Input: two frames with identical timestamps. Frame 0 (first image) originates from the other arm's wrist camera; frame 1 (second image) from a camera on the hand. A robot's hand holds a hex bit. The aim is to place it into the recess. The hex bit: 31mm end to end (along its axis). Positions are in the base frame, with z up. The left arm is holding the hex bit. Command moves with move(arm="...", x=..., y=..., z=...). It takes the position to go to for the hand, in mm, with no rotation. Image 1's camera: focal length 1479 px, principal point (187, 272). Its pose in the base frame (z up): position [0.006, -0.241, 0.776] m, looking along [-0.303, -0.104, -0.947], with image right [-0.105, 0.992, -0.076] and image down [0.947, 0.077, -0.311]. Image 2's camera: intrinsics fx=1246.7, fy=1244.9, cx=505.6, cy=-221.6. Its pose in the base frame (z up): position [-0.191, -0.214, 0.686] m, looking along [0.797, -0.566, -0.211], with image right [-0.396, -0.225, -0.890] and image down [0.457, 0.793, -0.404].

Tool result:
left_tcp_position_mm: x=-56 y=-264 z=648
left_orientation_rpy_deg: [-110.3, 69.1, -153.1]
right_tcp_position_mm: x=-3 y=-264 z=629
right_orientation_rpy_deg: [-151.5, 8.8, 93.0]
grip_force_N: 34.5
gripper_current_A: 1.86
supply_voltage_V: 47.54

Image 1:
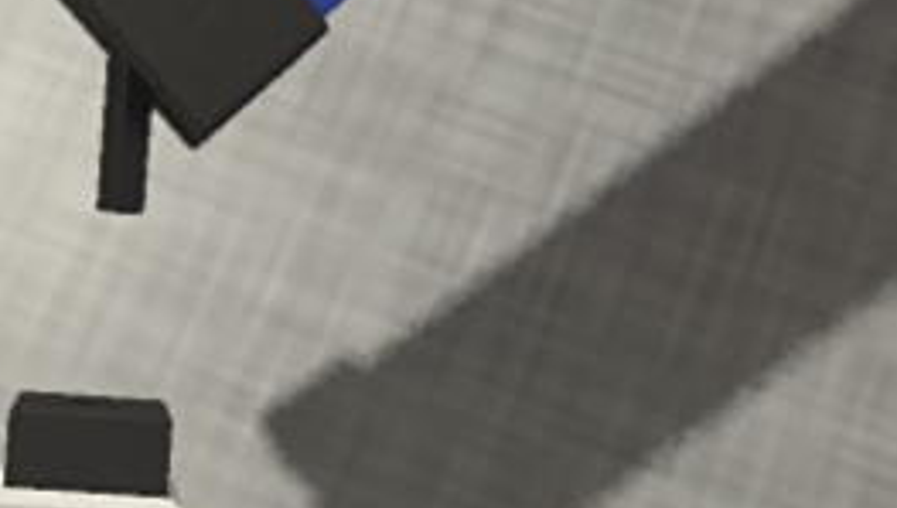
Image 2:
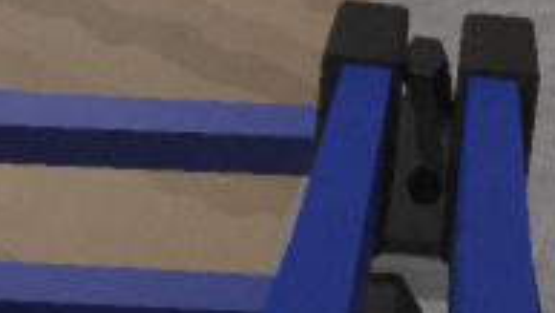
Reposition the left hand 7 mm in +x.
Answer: move(arm="left", x=-49, y=-264, z=648)
